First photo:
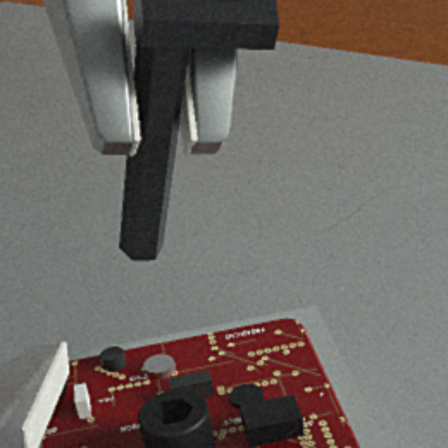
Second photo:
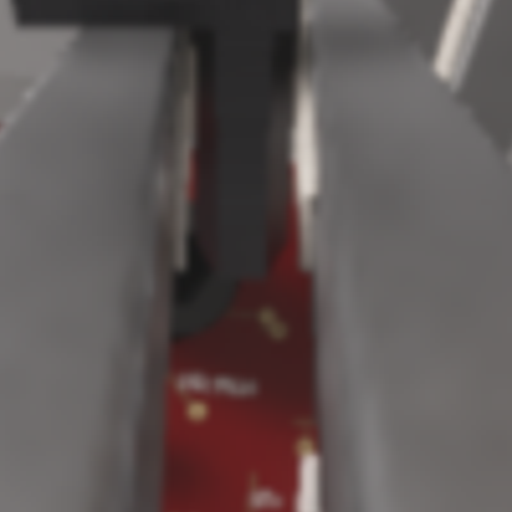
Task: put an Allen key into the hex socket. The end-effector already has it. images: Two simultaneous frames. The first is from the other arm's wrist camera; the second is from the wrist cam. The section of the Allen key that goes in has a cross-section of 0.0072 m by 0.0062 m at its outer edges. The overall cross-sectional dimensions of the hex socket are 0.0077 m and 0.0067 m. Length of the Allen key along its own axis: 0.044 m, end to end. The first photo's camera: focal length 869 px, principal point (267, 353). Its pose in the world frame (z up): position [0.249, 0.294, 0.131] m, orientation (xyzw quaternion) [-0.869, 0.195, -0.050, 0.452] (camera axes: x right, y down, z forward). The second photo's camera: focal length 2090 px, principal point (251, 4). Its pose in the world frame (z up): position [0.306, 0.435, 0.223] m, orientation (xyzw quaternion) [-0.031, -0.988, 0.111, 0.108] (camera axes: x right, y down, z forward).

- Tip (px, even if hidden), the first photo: (140, 249)
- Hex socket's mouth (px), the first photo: (172, 411)
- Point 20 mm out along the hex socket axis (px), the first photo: (154, 320)
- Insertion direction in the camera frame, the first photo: [0.09, 0.80, 0.59]
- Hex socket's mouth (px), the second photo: (173, 267)
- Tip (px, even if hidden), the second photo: (242, 244)
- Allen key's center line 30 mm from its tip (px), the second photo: (243, 53)
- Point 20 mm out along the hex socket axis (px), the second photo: (214, 242)
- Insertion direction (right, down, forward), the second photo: [-0.21, 0.23, 0.95]
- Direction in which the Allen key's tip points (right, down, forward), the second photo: [-0.01, 0.52, 0.86]
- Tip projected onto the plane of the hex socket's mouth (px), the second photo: (170, 285)
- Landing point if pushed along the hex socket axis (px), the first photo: (172, 405)

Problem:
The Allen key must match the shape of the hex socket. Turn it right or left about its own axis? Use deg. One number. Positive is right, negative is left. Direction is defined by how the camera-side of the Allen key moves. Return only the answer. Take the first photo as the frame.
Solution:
-3

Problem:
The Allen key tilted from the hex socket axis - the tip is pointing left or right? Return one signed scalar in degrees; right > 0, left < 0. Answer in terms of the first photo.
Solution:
-13

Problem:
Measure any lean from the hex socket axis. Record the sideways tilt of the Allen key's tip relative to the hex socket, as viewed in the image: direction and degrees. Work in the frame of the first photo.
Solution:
Left, 13°

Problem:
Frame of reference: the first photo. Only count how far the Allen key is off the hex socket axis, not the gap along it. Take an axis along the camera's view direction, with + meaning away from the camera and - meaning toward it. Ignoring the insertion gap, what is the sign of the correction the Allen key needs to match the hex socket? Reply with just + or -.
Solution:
-

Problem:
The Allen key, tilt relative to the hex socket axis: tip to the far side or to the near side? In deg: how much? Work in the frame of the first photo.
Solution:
Far side, 17 degrees

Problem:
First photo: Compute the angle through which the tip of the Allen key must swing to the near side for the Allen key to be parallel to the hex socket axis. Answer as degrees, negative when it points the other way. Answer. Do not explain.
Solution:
17
